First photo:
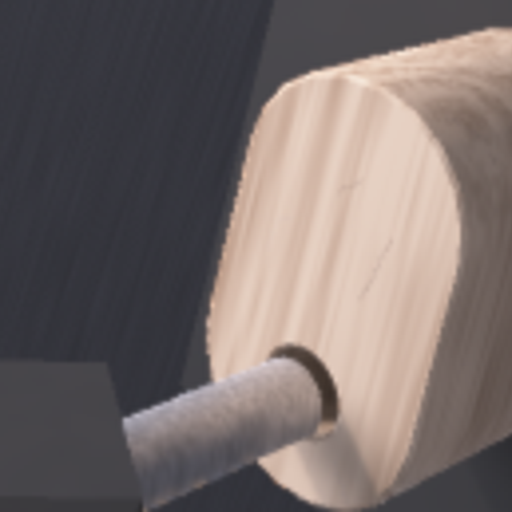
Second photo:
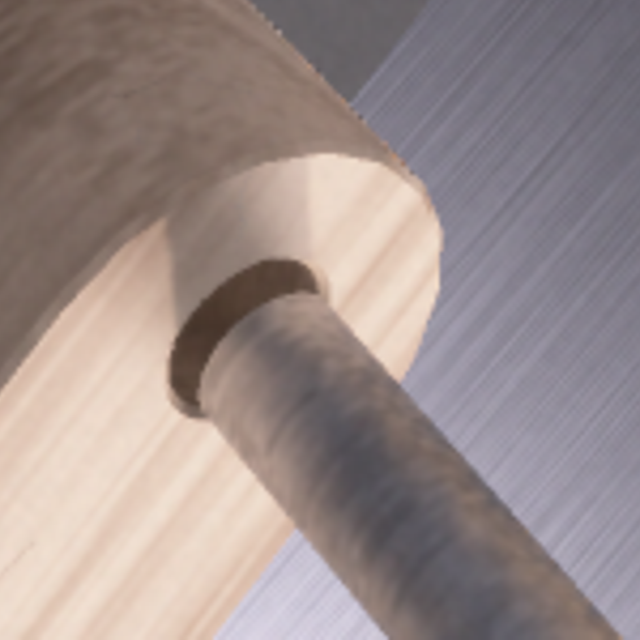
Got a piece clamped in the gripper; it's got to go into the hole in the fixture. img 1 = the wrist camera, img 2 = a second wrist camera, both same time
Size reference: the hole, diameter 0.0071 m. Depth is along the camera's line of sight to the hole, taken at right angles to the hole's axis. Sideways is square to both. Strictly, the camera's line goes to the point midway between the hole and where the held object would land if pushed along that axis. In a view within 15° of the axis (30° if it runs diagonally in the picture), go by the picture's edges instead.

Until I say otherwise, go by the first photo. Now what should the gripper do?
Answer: It's lined up and straight, so slide it straight in.
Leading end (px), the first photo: [290, 397]
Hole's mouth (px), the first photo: [301, 392]
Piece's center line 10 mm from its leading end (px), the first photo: [215, 430]
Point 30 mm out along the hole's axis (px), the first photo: [55, 499]
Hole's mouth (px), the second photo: [249, 338]
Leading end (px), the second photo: [268, 360]
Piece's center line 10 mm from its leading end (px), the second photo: [400, 516]
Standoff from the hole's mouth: 1.5 mm
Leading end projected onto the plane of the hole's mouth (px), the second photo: [248, 337]
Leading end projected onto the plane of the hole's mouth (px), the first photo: [301, 392]
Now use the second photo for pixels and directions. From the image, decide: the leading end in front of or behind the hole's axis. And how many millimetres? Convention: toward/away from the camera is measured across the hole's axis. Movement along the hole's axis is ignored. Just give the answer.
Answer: 0.0 mm
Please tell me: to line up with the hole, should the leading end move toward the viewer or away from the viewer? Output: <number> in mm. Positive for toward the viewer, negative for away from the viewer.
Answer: 0.0
